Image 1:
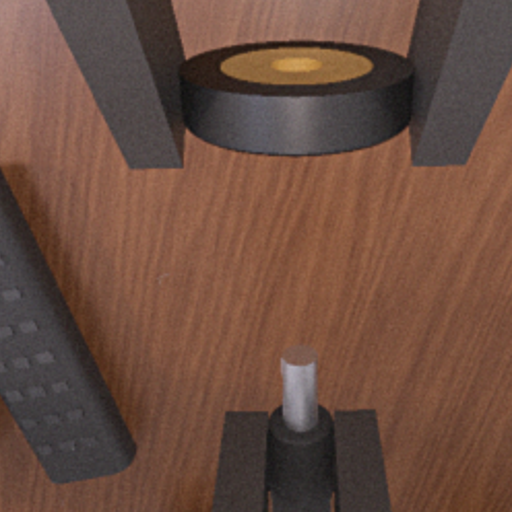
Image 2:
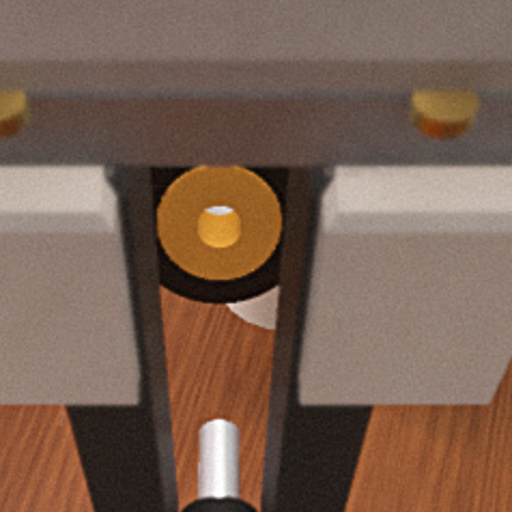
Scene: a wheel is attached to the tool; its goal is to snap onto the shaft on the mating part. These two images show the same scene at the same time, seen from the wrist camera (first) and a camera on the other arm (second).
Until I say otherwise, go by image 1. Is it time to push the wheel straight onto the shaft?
Yes. It's lined up and straight, so slide it straight on.
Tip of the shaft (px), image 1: [299, 355]
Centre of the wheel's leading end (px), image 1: [297, 118]
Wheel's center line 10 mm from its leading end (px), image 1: [296, 66]
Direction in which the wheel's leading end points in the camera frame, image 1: [0.01, 0.89, 0.45]
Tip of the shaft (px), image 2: [219, 434]
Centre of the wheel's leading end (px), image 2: [219, 227]
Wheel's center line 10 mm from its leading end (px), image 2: [219, 194]
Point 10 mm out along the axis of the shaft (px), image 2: [219, 393]
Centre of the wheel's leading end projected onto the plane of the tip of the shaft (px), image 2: [219, 434]
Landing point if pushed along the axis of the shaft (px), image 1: [299, 355]
